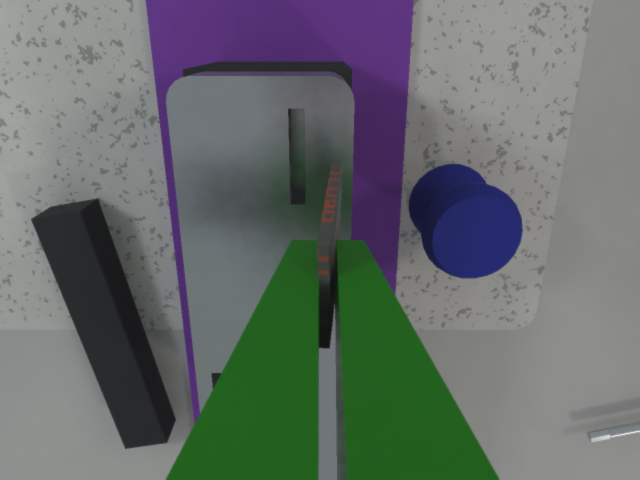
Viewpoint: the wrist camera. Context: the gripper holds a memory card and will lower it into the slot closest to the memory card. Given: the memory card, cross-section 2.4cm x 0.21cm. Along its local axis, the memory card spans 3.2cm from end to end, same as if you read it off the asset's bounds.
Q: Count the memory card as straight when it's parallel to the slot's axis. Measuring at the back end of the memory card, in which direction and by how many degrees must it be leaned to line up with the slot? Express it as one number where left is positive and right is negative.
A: -5.6°
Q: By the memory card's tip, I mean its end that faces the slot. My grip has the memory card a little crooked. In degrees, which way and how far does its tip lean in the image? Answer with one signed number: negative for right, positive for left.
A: -5.6°
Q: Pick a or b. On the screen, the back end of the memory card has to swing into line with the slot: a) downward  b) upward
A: b
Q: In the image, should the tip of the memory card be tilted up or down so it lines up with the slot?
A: down
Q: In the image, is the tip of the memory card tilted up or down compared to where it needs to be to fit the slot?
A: up
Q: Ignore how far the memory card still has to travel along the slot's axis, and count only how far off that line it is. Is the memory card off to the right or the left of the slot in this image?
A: The right
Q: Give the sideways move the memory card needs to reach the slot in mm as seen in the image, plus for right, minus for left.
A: -10.0 mm
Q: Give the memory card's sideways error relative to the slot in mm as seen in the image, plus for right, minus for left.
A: +10.0 mm
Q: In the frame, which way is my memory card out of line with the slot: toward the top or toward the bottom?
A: bottom
